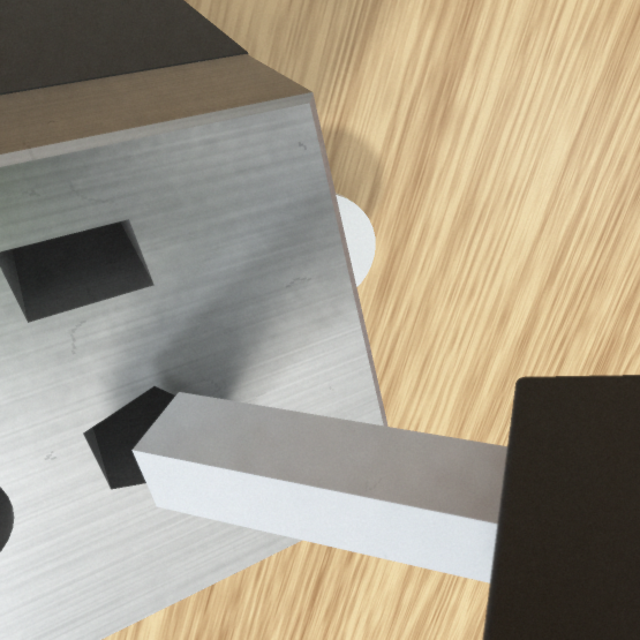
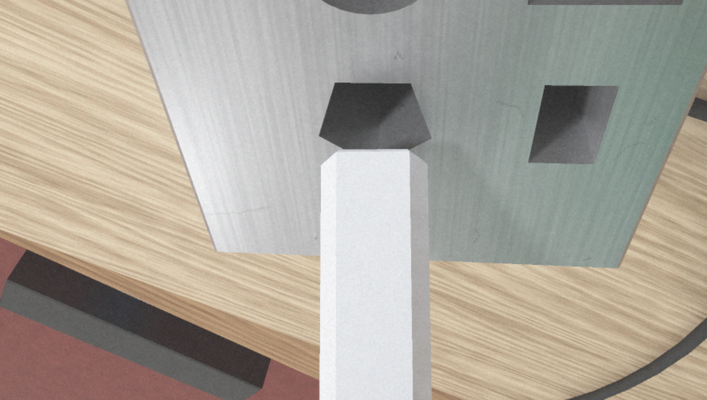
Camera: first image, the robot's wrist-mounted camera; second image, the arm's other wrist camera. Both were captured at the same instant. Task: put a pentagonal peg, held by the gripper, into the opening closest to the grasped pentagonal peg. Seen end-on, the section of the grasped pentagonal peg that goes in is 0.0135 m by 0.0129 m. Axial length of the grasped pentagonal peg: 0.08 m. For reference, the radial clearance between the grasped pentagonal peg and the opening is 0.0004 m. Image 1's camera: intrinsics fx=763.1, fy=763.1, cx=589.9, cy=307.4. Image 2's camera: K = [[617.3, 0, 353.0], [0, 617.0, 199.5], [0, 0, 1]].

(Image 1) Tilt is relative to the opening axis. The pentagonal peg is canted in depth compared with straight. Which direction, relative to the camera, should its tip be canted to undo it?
Toward the camera
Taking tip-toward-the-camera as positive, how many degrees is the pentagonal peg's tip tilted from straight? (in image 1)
-4 degrees
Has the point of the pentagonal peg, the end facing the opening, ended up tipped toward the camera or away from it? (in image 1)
Away from it
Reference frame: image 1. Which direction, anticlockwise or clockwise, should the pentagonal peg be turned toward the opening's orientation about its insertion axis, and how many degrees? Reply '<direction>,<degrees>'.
anticlockwise,2
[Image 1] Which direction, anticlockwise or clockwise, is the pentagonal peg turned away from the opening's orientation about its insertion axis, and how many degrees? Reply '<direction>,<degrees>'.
clockwise,2
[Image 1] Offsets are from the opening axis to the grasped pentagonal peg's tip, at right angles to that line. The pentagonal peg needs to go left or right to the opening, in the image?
Left
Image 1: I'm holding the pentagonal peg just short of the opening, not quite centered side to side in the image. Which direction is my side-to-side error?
Rightward.
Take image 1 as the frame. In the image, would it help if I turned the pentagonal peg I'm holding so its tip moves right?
Yes
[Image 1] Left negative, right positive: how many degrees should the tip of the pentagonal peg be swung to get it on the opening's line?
35°
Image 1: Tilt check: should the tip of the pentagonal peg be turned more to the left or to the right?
right
